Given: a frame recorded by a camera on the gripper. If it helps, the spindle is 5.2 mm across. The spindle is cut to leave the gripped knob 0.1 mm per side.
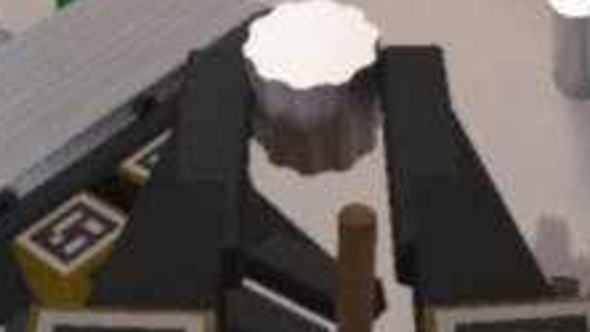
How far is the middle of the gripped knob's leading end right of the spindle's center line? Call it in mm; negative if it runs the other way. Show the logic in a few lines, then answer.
Leading end at (317, 130), spindle at (357, 215)
Gap along the axis ≈ 10.2 mm
Pushed straight on, it lands at (318, 184)
Its miss has a component of 39.0 px left
Scale that way ≈ 7.76 px/mm
Offset = 39.0 / 7.76 = 5.0 mm
=> -5.0
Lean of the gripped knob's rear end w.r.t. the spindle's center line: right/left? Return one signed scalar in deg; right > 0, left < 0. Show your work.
Leading end at (317, 130)
10 mm back along its center line: (313, 71)
If it were straight, that would be at (316, 70)
The difference has a component of 2.8 px left
At about 8.44 px/mm, that's 2.8 / 8.44 = 0.3 mm
Its rear end leans asin(0.3 / 10) = 2° that way, so its leading end points right
=> -2
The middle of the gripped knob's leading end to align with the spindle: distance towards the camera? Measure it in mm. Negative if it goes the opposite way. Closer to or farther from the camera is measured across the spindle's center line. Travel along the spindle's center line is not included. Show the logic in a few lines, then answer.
Leading end at (317, 130), spindle at (357, 215)
Gap along the axis ≈ 10.2 mm
Pushed straight on, it lands at (318, 184)
Its miss has a component of 30.6 px farther from the camera
Scale that way ≈ 5.74 px/mm
Offset = 30.6 / 5.74 = 5.3 mm
=> +5.3
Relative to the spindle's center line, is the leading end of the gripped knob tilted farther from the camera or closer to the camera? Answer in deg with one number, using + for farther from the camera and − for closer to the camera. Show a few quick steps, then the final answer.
If it were straight, the gripped knob would be seen about 45° from end-on
It's seen about 44° from end-on
Its rear end leans 45 - 44 = 1° closer to the camera, so its leading end points farther from the camera
=> +1
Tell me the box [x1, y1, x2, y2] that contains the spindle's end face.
[341, 203, 373, 227]
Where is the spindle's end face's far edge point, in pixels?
(357, 203)
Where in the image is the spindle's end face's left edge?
(341, 215)
